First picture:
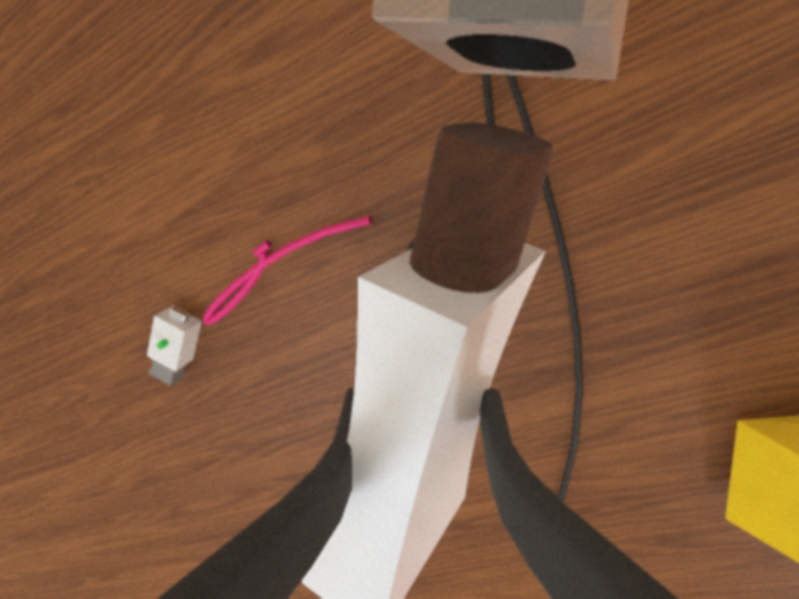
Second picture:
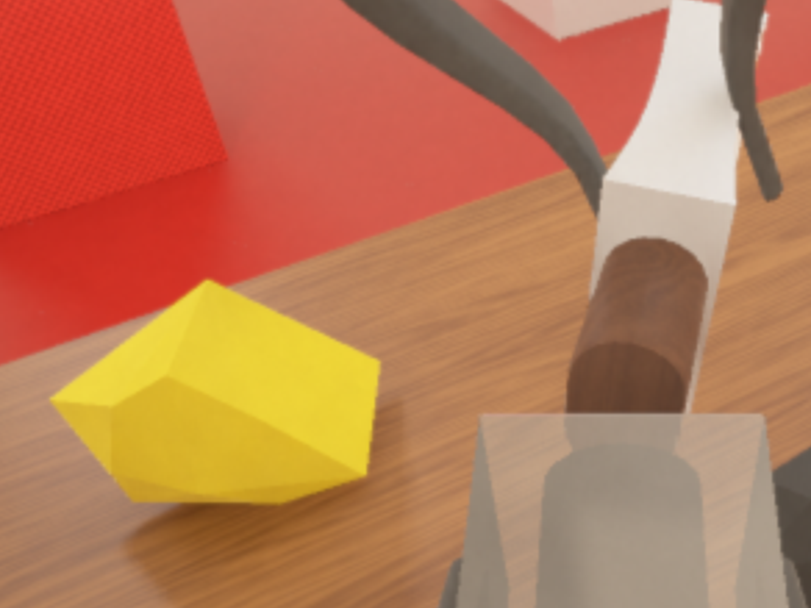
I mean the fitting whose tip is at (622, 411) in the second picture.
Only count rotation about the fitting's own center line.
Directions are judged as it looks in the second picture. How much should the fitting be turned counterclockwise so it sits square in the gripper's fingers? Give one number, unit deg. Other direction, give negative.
28
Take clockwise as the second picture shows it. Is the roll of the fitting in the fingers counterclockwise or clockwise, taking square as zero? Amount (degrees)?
Clockwise, 28°
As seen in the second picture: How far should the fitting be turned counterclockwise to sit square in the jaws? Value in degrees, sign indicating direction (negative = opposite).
28
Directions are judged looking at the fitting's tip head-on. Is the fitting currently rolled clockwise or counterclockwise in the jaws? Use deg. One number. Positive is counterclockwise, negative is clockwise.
-28
